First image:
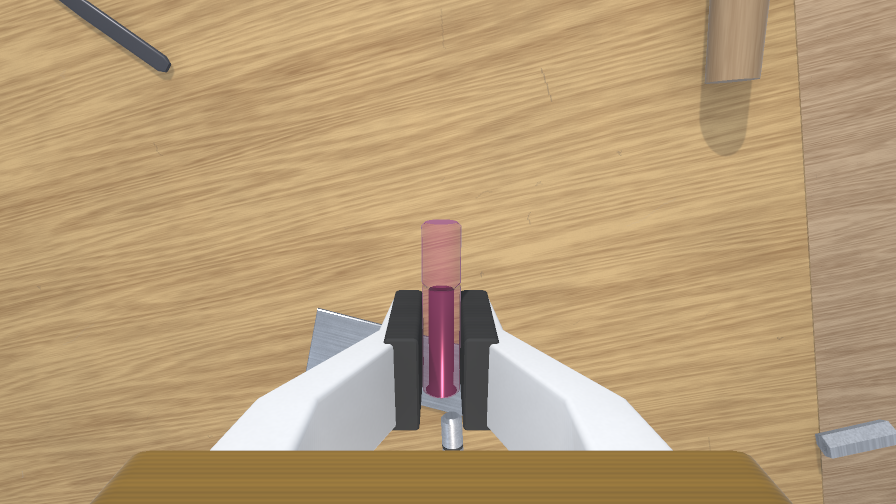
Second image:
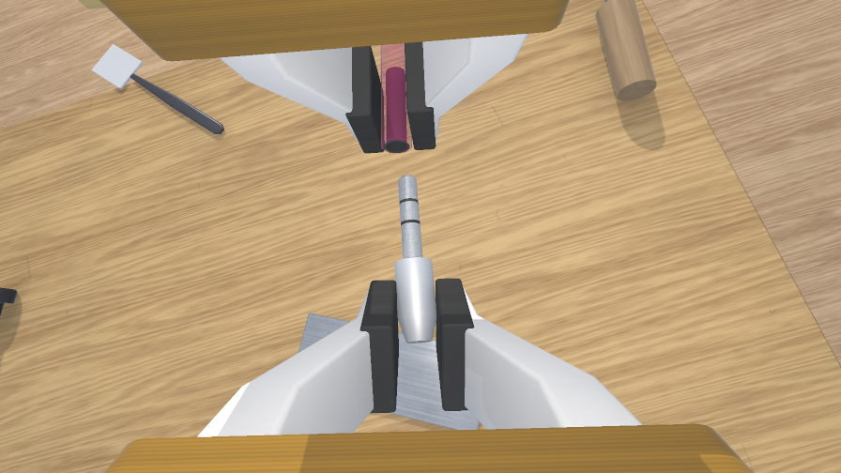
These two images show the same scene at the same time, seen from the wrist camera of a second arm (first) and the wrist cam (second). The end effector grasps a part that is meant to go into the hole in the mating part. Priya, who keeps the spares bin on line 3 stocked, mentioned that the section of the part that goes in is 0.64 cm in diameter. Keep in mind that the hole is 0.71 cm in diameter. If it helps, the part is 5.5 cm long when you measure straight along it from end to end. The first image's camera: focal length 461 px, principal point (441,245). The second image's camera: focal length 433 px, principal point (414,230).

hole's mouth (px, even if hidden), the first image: (441,389)
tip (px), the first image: (451,415)
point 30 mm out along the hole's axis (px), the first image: (441,480)
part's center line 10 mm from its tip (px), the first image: (452,445)
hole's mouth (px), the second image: (396,146)
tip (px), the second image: (406,177)
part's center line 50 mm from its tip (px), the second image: (418,326)
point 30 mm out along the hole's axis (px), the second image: (398,230)
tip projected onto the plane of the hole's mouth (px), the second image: (406,150)
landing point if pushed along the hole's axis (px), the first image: (451,383)
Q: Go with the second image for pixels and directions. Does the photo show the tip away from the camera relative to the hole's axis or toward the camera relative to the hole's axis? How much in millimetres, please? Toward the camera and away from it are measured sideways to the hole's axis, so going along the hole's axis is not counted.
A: away, 2.8 mm
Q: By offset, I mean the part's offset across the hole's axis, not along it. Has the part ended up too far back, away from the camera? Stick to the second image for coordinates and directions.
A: Yes
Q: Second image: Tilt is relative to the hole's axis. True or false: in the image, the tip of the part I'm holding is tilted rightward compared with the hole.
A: False
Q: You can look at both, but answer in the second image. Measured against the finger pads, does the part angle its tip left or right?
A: left
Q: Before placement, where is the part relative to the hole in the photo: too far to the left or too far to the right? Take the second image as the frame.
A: It's too far to the right.
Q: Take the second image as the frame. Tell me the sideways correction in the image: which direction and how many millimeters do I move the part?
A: Left, 3.3 mm
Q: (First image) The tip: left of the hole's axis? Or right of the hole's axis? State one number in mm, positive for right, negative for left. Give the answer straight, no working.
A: 2.9
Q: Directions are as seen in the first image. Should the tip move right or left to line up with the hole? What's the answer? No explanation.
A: left
